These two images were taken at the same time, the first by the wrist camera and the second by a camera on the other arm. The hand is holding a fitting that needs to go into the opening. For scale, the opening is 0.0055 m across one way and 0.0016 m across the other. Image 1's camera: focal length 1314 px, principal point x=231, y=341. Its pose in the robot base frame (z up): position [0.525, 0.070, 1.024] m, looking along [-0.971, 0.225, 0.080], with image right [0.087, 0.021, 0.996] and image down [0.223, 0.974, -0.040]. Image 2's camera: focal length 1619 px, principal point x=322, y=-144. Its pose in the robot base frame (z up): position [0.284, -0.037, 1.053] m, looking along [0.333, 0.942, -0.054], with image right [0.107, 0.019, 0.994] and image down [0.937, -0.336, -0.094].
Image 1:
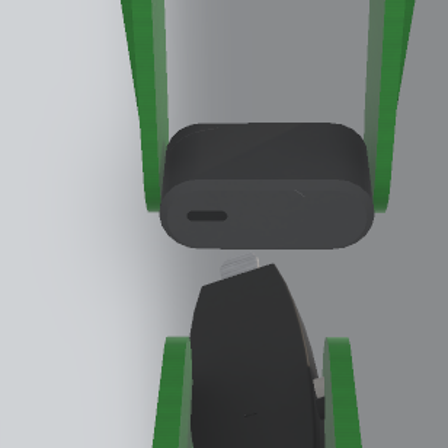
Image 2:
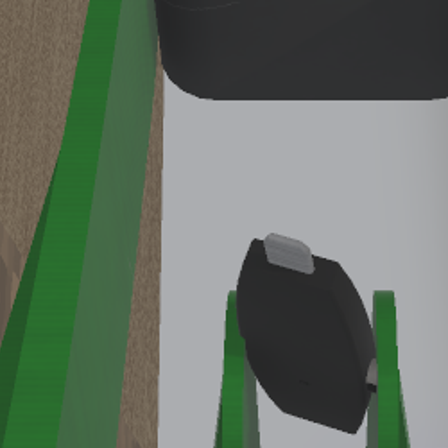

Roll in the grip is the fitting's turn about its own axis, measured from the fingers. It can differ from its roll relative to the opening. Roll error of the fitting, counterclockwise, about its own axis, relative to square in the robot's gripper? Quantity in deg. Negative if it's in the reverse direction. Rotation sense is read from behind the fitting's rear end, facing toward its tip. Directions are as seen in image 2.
+19.3
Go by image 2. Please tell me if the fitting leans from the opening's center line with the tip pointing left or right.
Left
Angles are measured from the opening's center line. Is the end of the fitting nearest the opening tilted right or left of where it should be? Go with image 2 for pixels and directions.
left
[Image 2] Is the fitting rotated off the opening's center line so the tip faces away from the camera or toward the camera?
Toward
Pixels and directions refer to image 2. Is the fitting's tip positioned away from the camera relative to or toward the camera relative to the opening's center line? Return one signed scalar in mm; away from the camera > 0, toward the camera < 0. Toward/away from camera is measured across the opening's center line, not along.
-7.1
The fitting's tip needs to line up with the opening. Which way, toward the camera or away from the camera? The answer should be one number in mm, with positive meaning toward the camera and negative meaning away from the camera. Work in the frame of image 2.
-7.1
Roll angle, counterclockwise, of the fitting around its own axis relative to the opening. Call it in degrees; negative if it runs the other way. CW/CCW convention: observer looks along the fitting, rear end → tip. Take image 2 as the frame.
+19.5
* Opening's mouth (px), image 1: x=207, y=216
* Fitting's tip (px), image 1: x=238, y=257
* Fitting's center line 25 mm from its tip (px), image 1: x=255, y=406
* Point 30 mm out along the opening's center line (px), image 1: x=199, y=359
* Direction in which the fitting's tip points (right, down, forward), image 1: [-0.07, -0.68, 0.73]
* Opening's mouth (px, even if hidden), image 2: x=233, y=61
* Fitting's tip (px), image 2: x=285, y=240
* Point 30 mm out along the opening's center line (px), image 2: x=244, y=238
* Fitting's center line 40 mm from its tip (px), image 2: x=321, y=405
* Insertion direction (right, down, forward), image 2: [0.00, -0.70, -0.71]
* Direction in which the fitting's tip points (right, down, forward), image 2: [-0.08, -0.65, -0.76]
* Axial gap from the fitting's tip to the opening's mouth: 19.1 mm
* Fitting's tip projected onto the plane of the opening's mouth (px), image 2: x=282, y=123
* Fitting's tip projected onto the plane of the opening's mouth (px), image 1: x=240, y=172
